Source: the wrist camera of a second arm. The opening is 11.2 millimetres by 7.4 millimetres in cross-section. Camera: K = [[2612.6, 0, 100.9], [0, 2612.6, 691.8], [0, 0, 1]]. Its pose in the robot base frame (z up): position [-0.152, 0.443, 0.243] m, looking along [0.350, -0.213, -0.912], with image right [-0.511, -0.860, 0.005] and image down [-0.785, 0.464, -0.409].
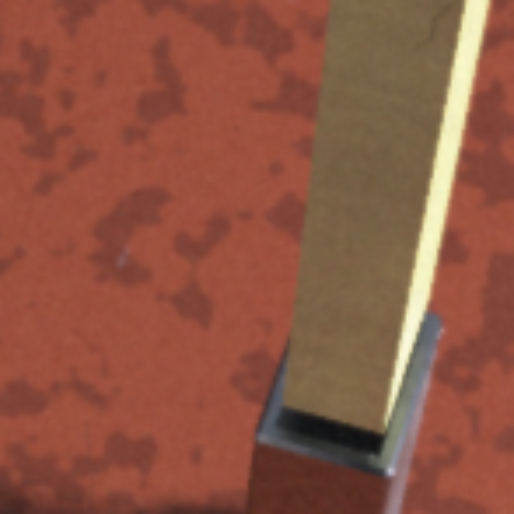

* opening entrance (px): (350, 373)
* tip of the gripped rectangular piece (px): (355, 352)
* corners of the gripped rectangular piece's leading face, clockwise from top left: (328, 274), (427, 301), (383, 433), (282, 404)
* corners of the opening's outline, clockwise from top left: (321, 292), (424, 321), (380, 457), (274, 426)
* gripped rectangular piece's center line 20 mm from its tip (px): (384, 176)
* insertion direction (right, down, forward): [-0.01, 0.41, 0.91]
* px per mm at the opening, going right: 14.7
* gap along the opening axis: 2 mm
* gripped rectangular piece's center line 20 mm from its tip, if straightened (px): (386, 177)
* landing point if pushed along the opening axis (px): (351, 372)

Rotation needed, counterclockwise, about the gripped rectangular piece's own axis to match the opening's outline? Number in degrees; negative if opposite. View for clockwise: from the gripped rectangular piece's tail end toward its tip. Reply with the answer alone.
0

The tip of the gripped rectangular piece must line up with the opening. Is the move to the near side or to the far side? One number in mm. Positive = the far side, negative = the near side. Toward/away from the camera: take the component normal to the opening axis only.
0

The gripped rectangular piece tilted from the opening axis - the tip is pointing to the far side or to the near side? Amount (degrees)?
0°

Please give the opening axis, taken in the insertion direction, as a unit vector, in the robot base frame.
[0.00, 0.00, -1.00]

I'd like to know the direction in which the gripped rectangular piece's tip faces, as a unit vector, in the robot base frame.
[-0.01, 0.00, -1.00]

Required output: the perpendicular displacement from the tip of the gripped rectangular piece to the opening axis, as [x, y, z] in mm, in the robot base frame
[-0.1, 0.2, 0.0]
